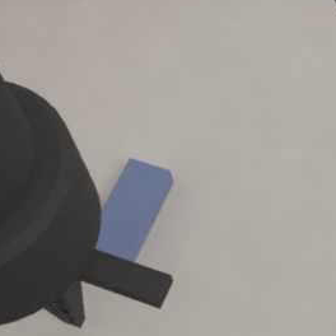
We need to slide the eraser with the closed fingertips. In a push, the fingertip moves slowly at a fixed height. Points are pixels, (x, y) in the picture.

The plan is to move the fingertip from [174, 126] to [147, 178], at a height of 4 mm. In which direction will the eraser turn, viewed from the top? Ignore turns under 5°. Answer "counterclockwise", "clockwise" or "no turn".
no turn
